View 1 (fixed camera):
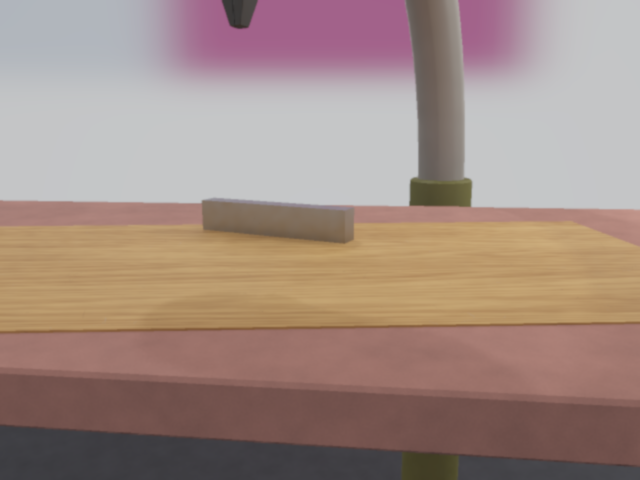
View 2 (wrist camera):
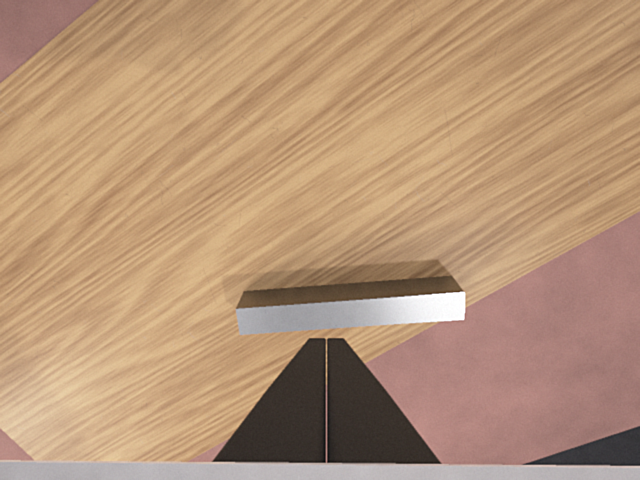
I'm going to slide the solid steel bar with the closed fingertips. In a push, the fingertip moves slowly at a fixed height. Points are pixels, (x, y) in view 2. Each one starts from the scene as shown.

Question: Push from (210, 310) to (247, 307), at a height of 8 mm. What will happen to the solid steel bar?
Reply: It slides along with almost no turn.

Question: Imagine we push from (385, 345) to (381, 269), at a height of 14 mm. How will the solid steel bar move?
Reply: It slides, and turns counterclockwise by about 30° (seen from above).

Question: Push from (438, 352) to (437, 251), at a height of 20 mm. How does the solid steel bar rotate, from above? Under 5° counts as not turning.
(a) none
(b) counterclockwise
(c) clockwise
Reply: b

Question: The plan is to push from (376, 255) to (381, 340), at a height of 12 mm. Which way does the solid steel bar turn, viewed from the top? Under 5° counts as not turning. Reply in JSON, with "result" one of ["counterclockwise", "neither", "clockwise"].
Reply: {"result": "clockwise"}

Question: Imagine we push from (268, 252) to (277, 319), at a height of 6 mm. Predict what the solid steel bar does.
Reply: It slides, and turns counterclockwise by about 20° (seen from above).

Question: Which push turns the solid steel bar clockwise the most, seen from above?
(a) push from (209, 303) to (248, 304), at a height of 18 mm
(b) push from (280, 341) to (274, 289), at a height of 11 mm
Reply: (b)
